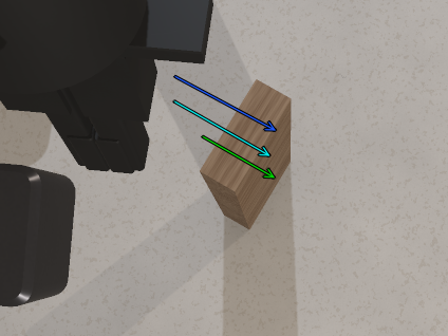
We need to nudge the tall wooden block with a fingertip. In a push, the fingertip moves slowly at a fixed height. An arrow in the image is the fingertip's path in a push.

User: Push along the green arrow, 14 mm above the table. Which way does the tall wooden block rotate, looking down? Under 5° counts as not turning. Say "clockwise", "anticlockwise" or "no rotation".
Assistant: clockwise
